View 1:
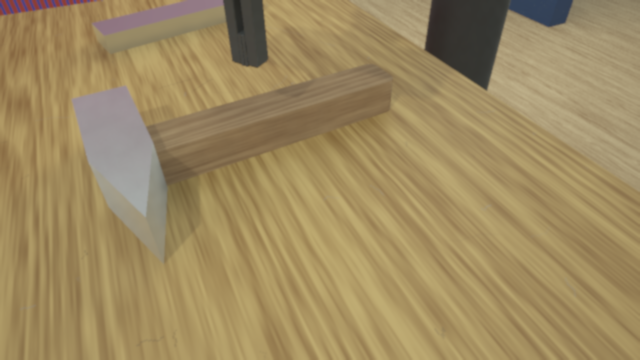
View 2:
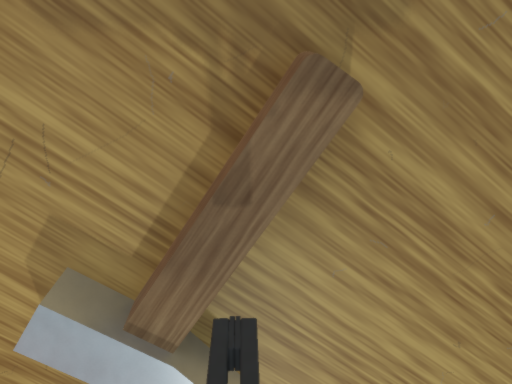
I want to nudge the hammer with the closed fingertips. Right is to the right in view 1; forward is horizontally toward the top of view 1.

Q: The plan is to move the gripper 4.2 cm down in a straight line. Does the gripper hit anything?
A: Yes
